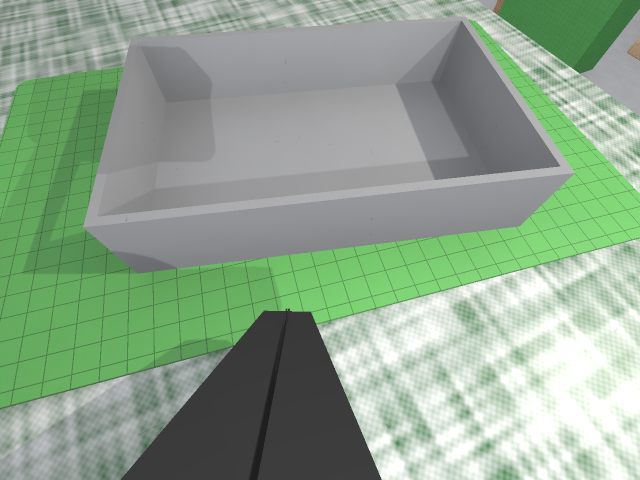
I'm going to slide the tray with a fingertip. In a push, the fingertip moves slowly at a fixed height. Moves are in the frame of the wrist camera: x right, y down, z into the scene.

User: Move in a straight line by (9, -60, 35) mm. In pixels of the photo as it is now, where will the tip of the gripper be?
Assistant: (314, 170)

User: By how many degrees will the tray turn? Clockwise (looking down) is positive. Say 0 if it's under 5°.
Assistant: 0

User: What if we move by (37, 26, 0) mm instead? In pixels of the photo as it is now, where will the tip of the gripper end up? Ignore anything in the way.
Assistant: (395, 398)

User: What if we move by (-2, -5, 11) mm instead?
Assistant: (286, 302)

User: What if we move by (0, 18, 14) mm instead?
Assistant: (291, 360)
